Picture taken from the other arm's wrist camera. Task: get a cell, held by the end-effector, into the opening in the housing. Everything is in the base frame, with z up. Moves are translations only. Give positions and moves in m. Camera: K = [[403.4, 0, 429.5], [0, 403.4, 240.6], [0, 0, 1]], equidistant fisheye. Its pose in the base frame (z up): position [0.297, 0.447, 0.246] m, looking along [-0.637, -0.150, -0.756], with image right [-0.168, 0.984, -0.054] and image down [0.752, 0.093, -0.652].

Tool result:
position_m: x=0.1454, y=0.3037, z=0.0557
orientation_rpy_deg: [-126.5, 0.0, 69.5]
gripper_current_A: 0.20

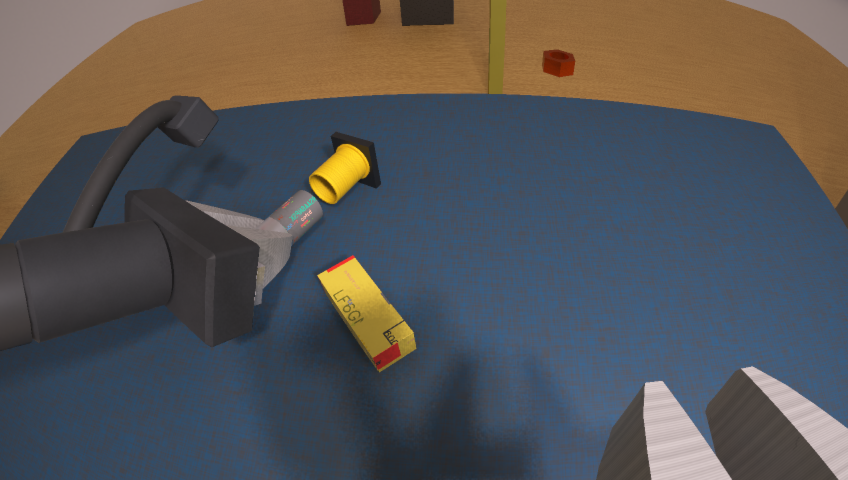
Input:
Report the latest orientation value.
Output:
[-126.5, 0.0, 69.5]

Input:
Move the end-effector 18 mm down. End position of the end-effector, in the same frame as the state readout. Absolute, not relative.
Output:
x=0.1454, y=0.3037, z=0.0377
